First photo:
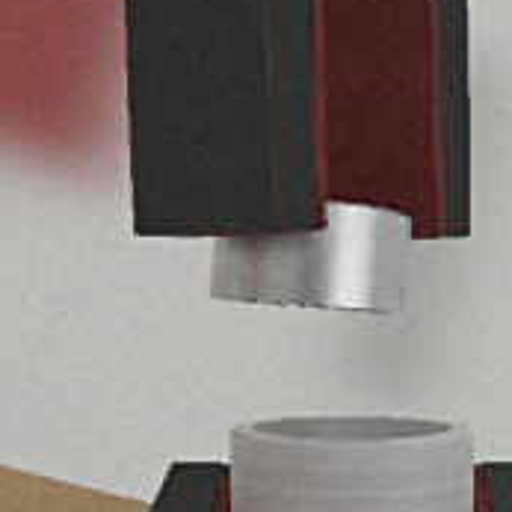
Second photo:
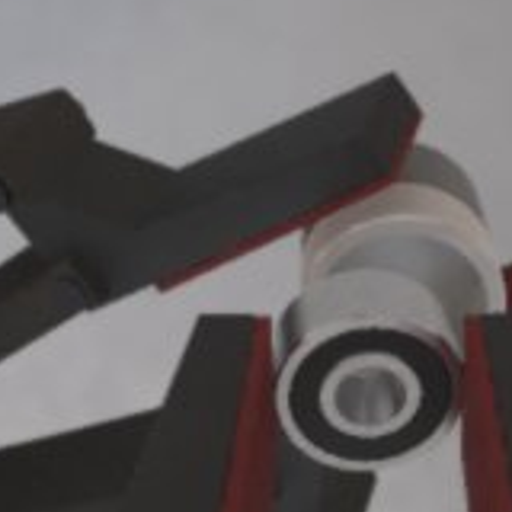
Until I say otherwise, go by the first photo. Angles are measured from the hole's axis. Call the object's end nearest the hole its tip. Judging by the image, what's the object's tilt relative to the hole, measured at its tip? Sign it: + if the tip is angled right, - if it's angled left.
-4°

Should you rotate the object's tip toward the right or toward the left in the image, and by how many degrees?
Toward the right, 4°

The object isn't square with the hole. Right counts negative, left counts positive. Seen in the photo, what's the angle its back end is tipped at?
-4°

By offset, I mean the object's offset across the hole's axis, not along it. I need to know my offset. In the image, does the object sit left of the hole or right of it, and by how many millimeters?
Left of it, 4 mm

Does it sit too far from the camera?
No.

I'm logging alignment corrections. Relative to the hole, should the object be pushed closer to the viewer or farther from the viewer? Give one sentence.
It should be pushed farther from the viewer.

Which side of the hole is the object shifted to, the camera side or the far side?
The camera side, 3 mm.
